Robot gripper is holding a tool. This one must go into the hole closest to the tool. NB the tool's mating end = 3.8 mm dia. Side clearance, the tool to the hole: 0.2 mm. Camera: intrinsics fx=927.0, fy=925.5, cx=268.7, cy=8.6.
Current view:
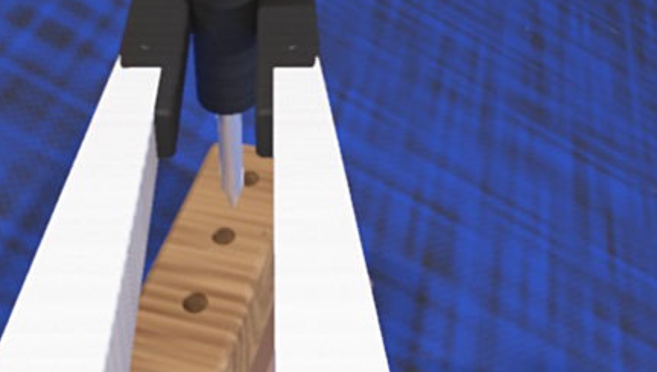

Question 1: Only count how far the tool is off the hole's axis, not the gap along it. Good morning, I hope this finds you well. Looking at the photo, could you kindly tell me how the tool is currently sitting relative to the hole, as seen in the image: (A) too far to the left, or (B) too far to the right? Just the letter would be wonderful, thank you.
B
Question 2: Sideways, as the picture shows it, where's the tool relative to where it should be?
Too far right
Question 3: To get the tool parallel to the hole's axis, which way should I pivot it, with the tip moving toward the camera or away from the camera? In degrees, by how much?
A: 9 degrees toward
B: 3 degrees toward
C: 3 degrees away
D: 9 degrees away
B
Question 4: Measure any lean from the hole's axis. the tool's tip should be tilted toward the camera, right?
yes
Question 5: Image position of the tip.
(233, 206)
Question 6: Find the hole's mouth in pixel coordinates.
(223, 236)
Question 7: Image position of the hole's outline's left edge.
(211, 236)
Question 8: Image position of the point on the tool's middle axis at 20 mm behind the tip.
(229, 120)
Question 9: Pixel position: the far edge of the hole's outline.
(223, 227)
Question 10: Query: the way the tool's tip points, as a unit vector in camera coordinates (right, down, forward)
[0.01, 0.80, 0.60]
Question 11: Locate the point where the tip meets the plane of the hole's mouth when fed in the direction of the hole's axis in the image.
(234, 236)
